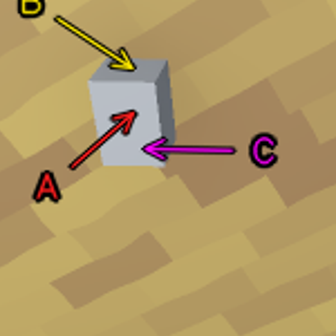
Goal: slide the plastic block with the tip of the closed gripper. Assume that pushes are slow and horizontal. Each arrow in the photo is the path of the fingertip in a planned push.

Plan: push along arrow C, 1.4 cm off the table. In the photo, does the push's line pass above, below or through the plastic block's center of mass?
Below it

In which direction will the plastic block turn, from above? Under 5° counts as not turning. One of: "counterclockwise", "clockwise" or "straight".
clockwise
